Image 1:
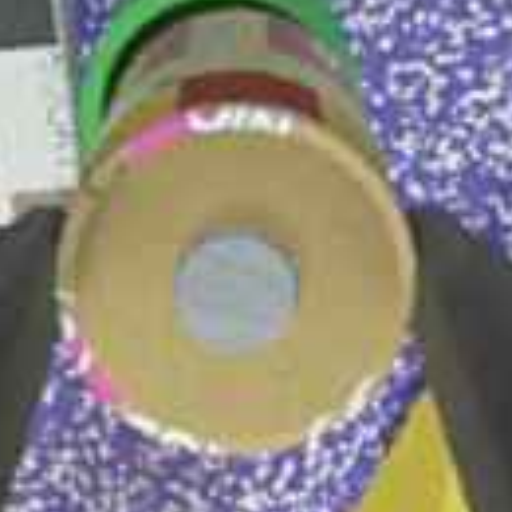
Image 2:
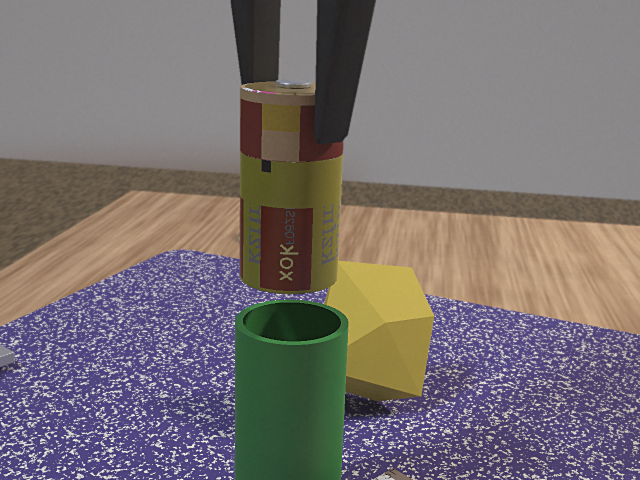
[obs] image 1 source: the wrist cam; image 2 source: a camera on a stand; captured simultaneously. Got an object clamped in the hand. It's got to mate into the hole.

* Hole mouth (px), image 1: (222,117)
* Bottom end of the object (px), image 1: (238,139)
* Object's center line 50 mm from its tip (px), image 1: (235,288)
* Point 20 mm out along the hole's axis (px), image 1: (221,160)
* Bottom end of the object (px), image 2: (288,277)
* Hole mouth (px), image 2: (292,320)
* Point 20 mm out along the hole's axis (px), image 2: (293,250)
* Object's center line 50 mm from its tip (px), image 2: (293,86)
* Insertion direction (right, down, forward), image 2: [-0.03, 0.95, 0.30]
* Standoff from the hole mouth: 12.0 mm
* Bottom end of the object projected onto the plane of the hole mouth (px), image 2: (287,318)
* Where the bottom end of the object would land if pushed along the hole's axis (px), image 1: (238,115)

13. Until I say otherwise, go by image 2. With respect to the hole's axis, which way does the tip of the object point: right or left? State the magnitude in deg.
0 degrees

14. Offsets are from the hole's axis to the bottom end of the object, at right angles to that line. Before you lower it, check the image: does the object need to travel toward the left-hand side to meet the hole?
No

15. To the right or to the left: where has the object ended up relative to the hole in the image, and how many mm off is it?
To the left, 1.2 mm

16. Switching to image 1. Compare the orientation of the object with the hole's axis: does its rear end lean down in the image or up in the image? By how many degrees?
0 degrees

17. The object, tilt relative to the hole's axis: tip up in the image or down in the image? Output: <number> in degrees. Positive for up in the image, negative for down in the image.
0
